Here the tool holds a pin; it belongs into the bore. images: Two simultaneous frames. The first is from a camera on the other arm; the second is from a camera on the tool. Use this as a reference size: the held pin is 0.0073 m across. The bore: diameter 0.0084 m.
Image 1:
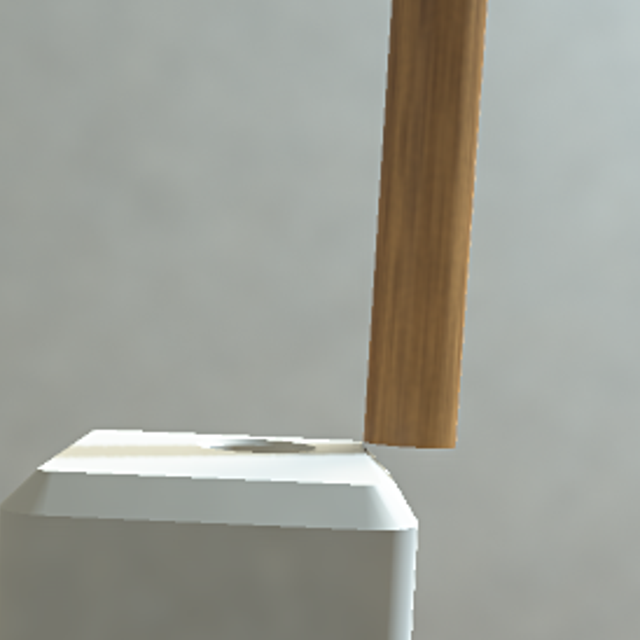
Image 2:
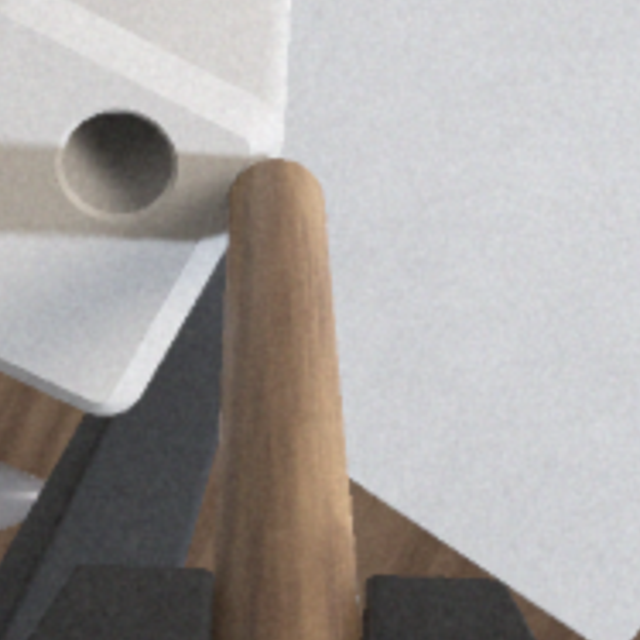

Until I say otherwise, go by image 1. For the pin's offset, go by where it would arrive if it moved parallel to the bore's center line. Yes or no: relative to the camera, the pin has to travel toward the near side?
Yes
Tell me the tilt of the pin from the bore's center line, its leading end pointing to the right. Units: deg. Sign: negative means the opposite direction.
-1
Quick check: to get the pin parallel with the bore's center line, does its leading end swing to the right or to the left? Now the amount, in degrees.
Right, 1°
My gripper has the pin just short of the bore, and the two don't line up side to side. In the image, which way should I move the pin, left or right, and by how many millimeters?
Left, 11.9 mm
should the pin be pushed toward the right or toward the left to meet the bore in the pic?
toward the left
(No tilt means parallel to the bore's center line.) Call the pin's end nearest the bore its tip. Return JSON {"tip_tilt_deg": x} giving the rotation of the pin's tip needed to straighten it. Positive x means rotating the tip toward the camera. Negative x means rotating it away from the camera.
{"tip_tilt_deg": -2}
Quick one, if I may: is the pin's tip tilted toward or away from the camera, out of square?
Toward
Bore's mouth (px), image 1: [256, 445]
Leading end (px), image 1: [409, 444]
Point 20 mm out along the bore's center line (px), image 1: [267, 181]
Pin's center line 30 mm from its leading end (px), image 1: [435, 57]
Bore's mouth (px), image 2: [116, 165]
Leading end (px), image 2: [276, 203]
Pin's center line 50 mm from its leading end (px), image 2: [284, 564]
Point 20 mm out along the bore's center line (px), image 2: [86, 279]
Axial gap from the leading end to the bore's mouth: 0.3 mm
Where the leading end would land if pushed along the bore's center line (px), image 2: [276, 202]
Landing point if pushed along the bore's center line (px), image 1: [408, 447]
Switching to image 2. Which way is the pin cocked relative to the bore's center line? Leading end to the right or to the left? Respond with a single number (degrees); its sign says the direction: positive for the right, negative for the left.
-1
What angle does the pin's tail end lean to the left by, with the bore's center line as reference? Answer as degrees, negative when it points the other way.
-1
